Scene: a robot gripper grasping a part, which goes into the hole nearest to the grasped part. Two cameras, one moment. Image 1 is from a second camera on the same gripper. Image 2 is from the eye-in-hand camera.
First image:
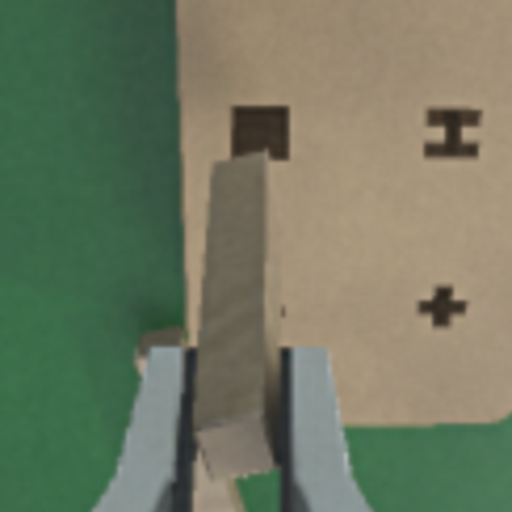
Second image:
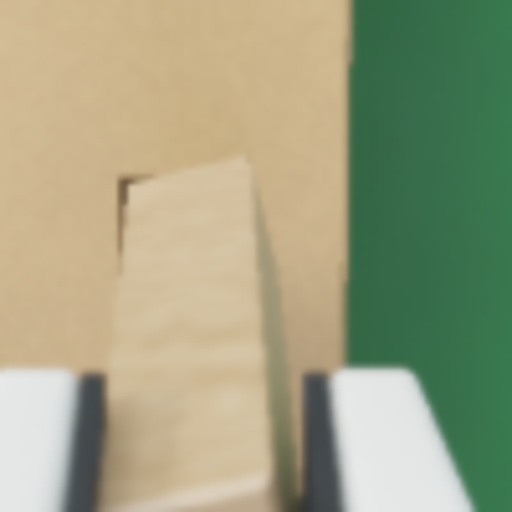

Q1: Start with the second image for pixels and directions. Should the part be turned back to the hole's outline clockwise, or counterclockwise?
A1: clockwise
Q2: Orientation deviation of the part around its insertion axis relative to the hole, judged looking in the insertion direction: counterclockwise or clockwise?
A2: counterclockwise
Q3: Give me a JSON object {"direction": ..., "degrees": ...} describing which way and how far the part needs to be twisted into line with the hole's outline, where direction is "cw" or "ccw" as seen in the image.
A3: {"direction": "cw", "degrees": 14}
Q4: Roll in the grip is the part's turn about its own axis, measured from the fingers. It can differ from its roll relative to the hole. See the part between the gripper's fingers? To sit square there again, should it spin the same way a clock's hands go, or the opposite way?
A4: It should spin the same way as a clock's hands, by 14°.
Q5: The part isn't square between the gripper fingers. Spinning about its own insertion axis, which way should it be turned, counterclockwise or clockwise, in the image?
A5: clockwise
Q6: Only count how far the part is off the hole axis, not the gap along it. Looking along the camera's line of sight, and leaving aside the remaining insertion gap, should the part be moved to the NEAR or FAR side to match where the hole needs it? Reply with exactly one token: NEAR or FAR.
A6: FAR
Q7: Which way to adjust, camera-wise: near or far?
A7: Far.
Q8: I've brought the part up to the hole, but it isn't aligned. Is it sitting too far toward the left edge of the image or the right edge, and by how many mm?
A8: The right edge, 1.7 mm
